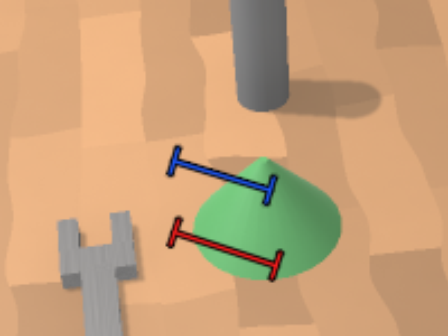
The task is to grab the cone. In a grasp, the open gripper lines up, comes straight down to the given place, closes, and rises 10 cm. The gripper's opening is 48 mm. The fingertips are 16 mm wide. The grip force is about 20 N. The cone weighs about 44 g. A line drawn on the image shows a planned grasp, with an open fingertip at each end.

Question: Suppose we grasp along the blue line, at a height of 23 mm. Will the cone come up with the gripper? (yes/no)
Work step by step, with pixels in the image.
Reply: Open fingertips: [174, 161] and [270, 190]
Way in: a finger hits the cone at [269, 163].
Answer: no
